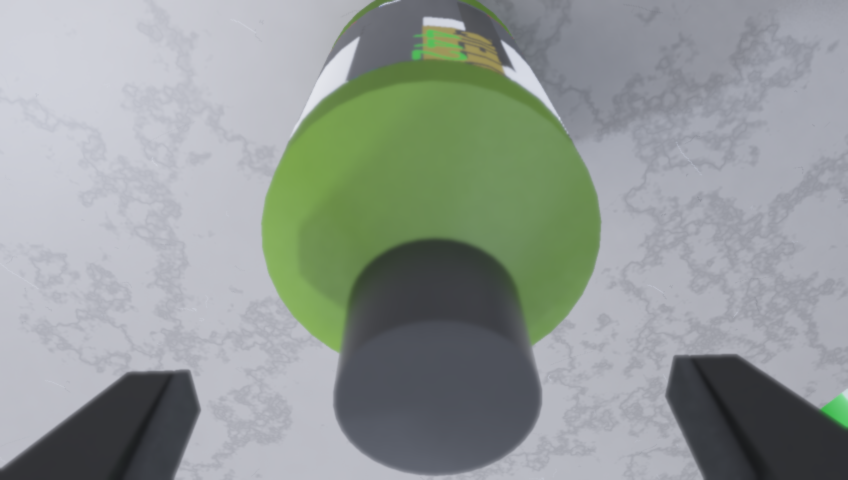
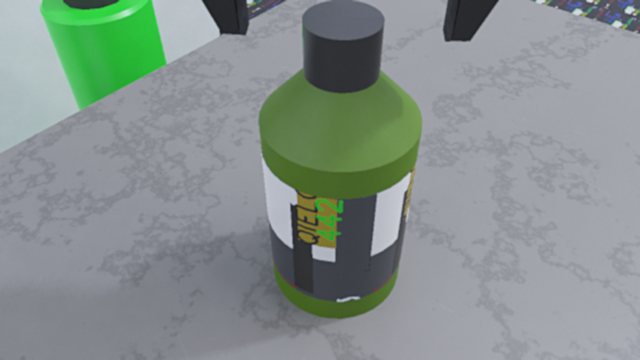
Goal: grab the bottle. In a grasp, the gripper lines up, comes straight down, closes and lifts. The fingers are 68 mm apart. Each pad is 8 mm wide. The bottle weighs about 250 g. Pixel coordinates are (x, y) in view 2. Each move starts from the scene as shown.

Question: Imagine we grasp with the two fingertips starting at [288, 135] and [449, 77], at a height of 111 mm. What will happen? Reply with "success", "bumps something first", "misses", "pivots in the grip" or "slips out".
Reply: slips out

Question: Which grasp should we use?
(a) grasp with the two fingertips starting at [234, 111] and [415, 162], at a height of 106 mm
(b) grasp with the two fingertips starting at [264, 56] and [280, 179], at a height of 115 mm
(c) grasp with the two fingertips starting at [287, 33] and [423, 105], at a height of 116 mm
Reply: (c)

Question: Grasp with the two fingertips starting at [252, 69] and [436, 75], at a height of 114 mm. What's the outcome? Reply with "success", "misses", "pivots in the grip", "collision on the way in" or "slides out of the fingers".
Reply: success

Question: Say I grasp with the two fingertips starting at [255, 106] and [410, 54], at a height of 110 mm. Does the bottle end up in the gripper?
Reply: Yes.

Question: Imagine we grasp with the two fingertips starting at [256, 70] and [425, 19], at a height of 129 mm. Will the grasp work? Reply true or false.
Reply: true

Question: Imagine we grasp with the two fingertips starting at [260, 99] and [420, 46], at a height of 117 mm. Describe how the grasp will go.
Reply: It's held firmly, and lifts cleanly.

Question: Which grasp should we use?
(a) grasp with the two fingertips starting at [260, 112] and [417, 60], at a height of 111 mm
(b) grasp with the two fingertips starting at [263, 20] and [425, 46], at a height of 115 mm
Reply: (a)
